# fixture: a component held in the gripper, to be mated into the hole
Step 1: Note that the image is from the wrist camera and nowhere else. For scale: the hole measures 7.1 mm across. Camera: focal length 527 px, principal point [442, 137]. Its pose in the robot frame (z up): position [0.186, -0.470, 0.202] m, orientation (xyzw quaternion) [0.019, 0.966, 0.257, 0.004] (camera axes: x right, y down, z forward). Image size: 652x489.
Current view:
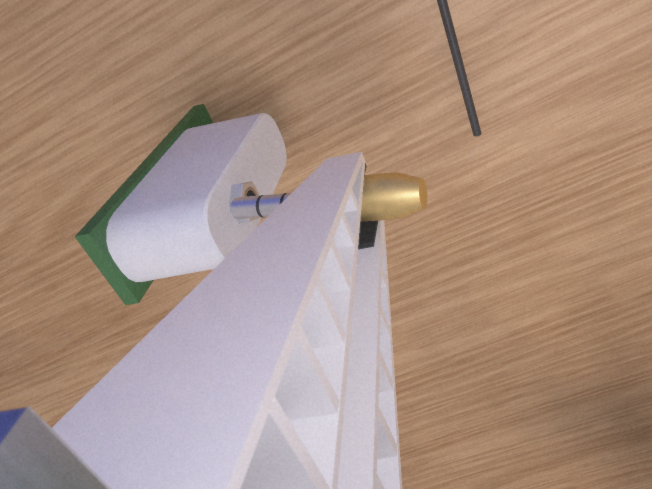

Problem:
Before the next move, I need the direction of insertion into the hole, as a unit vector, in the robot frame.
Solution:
[0.98, 0.18, 0.00]

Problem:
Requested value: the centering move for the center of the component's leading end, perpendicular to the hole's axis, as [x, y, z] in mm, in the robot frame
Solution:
[-1.8, 9.7, -18.0]

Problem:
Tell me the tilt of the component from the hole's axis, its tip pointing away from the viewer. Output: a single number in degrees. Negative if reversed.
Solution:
7

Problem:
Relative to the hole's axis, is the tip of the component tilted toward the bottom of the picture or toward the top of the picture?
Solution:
up

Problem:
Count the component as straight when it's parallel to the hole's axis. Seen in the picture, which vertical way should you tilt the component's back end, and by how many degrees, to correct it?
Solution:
Up, 6°

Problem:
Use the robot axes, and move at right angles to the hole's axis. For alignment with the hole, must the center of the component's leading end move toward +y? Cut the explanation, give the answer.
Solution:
yes

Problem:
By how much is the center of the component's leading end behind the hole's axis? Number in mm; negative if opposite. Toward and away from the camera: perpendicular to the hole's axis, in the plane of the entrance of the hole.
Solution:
-20.5

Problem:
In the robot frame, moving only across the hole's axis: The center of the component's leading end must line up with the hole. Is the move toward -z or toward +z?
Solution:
-z

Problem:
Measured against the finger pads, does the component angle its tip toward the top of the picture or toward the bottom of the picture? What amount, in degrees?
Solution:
1 degree up
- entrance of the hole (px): [251, 200]
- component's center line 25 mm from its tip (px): [313, 202]
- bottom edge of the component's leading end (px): [235, 216]
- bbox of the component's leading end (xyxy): [229, 200, 239, 216]
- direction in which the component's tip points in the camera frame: [-0.97, 0.10, 0.23]
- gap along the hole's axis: 4.8 mm
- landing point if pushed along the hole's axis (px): [219, 211]
